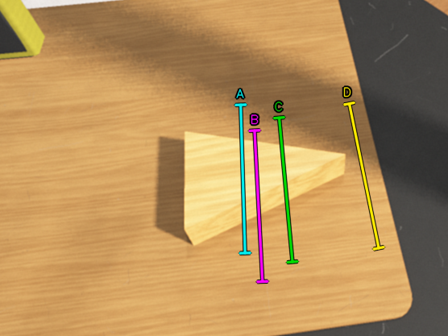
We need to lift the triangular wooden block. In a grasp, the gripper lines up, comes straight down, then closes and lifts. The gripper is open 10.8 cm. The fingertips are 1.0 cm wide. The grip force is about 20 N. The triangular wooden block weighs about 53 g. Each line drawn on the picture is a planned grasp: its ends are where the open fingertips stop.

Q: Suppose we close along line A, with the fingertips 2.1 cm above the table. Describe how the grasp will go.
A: It's held firmly, and lifts cleanly.
